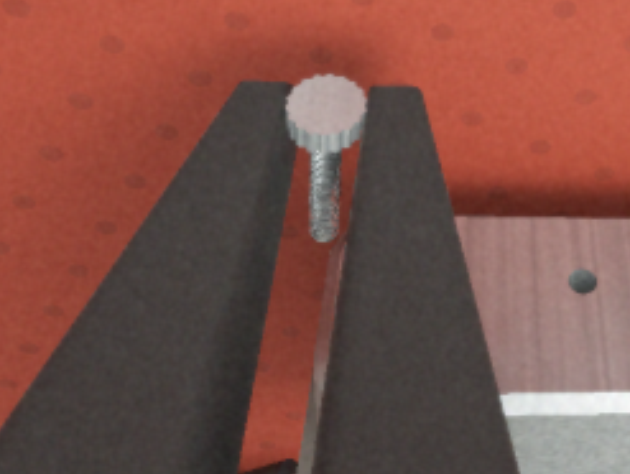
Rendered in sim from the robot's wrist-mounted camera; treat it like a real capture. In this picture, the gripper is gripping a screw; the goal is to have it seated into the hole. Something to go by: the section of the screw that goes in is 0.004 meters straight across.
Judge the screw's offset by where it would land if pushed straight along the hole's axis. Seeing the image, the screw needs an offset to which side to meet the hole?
The right
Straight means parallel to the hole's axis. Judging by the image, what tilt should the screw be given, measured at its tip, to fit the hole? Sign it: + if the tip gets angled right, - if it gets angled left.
3°
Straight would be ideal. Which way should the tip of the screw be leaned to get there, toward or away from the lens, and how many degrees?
Toward the lens, 6°
